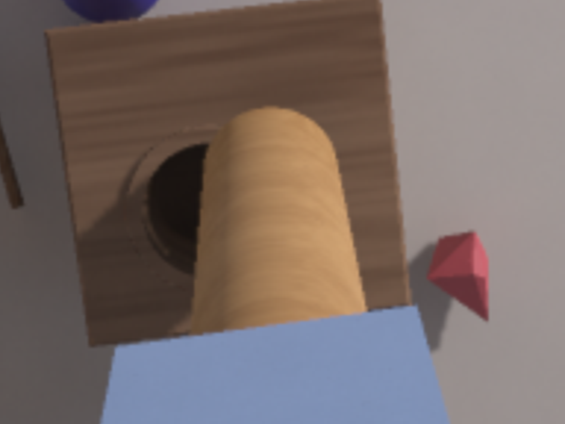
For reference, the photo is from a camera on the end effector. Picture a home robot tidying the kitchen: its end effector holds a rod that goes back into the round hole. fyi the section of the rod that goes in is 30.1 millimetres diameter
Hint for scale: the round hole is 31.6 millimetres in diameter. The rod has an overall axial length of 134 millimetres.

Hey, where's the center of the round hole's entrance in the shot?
(210, 211)
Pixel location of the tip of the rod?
(270, 171)
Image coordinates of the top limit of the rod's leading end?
(271, 107)
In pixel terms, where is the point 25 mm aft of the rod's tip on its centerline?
(273, 216)
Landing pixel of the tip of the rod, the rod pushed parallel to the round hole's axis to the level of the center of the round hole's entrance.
(269, 169)
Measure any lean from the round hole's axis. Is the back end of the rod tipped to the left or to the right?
left
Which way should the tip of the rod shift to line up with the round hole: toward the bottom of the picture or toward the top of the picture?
Down
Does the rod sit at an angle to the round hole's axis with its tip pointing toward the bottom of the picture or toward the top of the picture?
Up
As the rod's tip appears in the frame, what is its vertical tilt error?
Tip tilted up
